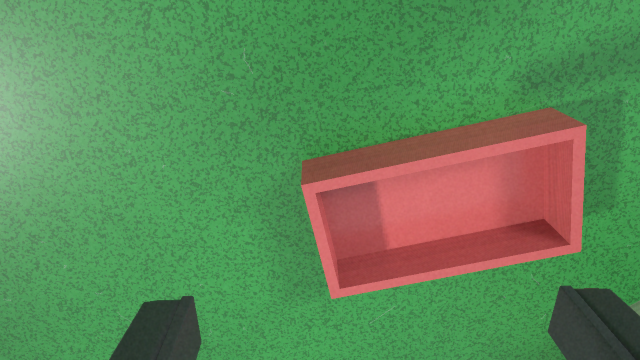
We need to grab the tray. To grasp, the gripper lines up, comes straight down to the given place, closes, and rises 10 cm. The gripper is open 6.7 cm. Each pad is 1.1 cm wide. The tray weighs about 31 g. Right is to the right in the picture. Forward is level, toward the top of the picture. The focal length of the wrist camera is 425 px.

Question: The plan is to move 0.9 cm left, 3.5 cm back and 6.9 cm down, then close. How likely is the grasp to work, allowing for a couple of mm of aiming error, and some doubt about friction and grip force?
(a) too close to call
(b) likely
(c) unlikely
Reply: a

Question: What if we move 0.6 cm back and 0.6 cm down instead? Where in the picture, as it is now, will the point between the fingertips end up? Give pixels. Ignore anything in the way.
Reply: [370, 316]

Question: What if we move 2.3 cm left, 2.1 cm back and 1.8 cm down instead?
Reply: [266, 331]
